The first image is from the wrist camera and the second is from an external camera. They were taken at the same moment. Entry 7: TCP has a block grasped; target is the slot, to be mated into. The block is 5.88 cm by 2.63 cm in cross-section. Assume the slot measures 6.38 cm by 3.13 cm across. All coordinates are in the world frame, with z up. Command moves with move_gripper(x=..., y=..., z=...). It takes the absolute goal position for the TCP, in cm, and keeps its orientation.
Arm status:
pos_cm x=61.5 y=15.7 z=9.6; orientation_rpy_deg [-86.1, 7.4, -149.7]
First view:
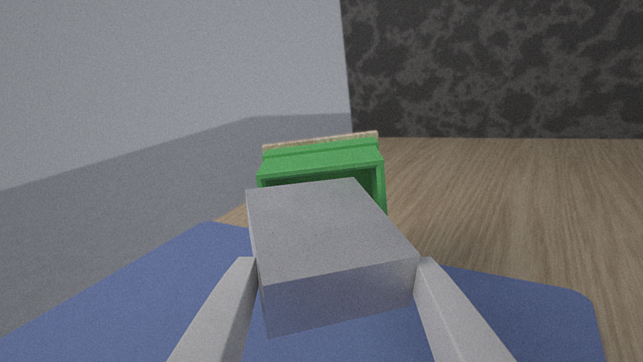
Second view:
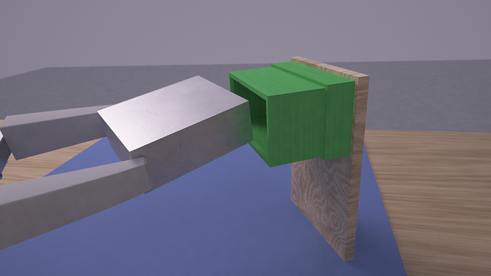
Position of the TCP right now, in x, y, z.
x=61.5 y=15.7 z=9.6
